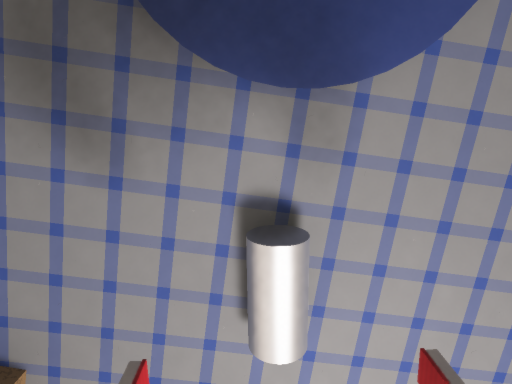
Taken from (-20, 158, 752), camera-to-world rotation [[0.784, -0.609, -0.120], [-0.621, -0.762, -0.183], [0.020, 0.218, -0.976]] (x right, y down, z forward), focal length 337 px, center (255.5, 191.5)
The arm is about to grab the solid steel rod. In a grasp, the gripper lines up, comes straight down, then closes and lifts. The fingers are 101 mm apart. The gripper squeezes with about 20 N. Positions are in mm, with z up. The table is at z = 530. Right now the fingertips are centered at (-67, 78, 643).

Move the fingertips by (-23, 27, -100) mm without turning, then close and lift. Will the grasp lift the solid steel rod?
No.

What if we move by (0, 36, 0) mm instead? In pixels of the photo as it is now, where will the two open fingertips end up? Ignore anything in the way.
(79, 308) and (364, 297)

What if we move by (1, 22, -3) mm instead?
(113, 329) and (385, 318)

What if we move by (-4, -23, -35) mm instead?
(195, 357) and (400, 349)
